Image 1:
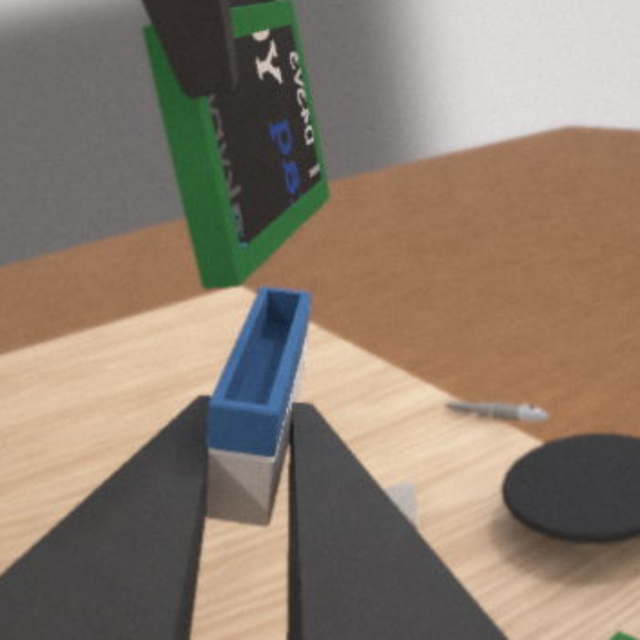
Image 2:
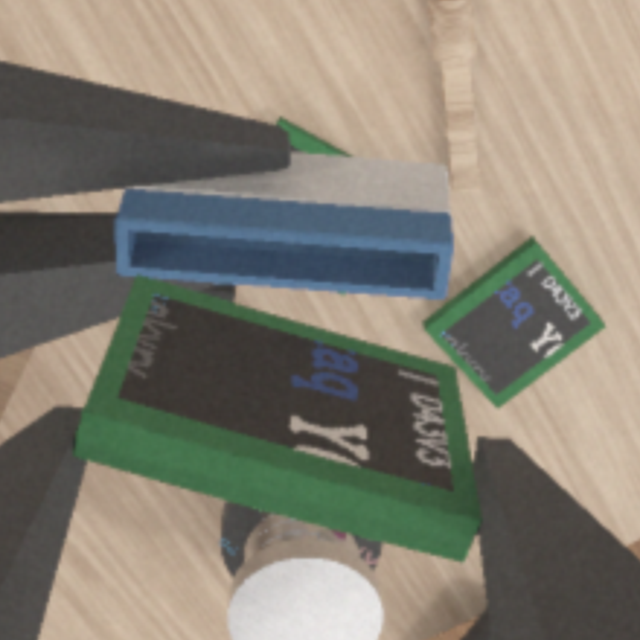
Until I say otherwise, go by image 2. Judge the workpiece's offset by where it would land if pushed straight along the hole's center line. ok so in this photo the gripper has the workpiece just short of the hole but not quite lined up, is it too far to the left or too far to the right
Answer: too far to the right
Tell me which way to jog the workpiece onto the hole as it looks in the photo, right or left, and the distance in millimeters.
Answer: Left, 2.3 millimeters
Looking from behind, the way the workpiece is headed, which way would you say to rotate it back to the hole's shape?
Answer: Counterclockwise.
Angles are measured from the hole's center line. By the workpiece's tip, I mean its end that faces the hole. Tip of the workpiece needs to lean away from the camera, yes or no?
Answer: No
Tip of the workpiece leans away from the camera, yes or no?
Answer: Yes
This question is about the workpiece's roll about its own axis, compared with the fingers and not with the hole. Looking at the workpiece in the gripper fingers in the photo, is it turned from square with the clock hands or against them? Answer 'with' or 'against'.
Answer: with
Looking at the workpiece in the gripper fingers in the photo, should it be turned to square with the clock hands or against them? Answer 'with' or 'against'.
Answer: against
